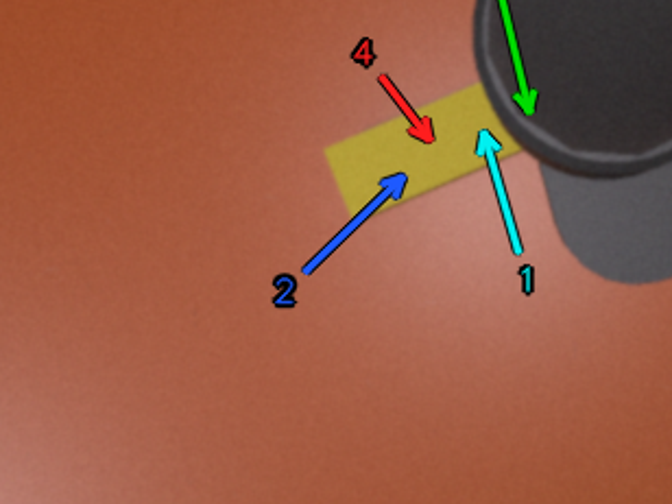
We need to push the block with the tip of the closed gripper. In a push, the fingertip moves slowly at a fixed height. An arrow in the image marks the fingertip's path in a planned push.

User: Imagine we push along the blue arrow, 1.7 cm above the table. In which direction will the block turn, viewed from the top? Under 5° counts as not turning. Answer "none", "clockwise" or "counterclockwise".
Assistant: none
